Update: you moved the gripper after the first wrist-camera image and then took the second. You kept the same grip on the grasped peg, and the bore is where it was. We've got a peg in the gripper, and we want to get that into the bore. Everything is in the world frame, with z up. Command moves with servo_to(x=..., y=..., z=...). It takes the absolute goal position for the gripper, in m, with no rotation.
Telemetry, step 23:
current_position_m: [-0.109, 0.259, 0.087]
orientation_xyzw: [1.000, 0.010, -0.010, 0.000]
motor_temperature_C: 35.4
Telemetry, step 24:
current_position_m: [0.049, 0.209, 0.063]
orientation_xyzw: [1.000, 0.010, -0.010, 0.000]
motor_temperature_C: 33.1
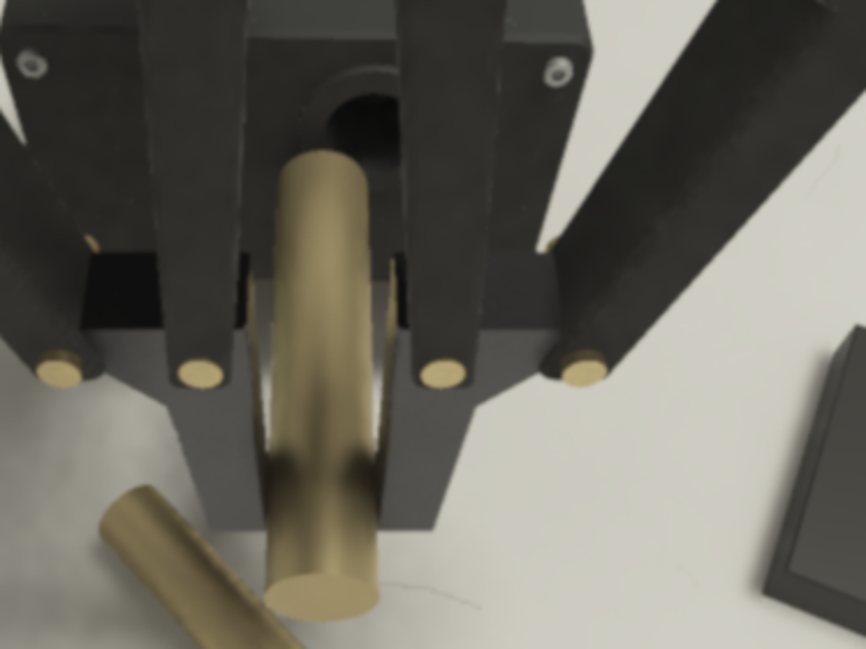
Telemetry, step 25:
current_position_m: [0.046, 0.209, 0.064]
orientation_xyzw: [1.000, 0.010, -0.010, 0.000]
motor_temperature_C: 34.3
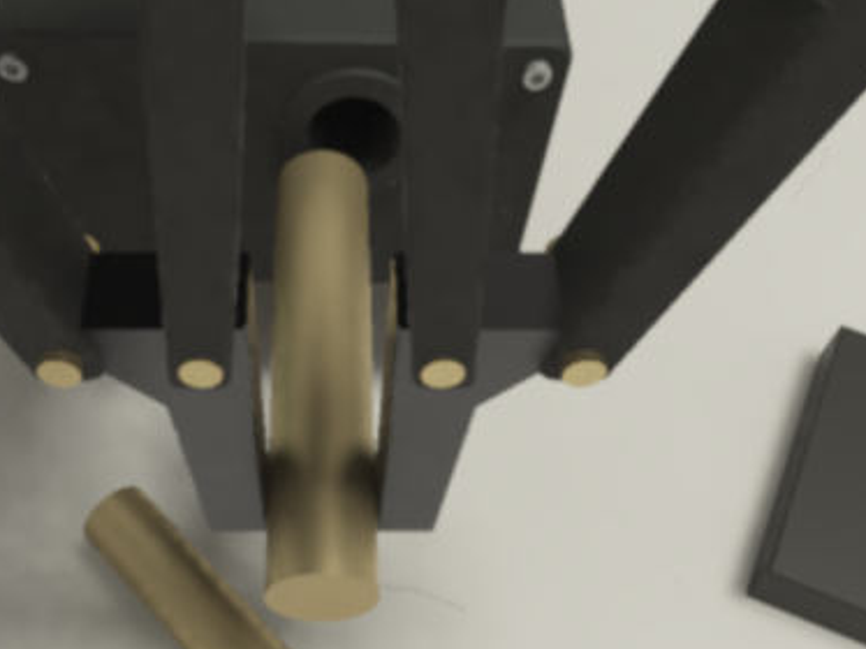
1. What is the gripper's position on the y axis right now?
0.209
